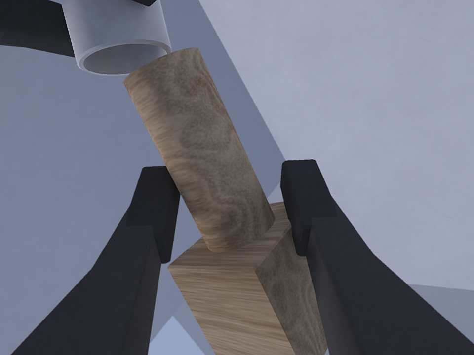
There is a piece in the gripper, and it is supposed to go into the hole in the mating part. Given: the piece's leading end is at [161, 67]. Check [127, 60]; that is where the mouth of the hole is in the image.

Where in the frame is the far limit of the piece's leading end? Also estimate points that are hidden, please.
[161, 76]
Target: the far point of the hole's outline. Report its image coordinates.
[131, 73]
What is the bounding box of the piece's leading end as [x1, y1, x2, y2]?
[123, 47, 198, 85]
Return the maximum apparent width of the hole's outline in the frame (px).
84 px
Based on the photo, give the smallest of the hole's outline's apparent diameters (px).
29 px
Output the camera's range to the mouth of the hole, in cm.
8.8 cm
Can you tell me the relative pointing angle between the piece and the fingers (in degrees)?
66 degrees
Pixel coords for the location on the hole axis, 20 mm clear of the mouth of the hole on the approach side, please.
[146, 138]
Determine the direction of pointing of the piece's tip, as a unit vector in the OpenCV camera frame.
[-0.42, -0.89, -0.20]
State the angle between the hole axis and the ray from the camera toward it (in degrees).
71 degrees
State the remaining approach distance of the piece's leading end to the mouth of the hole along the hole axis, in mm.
4.6 mm
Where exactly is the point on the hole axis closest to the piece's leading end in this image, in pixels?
[131, 78]
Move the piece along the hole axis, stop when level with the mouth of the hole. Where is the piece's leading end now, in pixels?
[157, 48]
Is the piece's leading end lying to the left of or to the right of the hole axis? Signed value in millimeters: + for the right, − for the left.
+7.8
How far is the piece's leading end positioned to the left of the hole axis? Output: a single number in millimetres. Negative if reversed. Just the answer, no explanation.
-7.8
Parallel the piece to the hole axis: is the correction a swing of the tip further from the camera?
Yes
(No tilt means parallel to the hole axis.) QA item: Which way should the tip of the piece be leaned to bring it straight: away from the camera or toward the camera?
The tip should be leaned 5° away from the camera.
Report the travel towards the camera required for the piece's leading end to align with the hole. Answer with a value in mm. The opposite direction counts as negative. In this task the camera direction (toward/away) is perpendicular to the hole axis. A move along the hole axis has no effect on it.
-5.1
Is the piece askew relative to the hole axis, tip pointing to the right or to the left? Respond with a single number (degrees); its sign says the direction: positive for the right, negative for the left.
-13
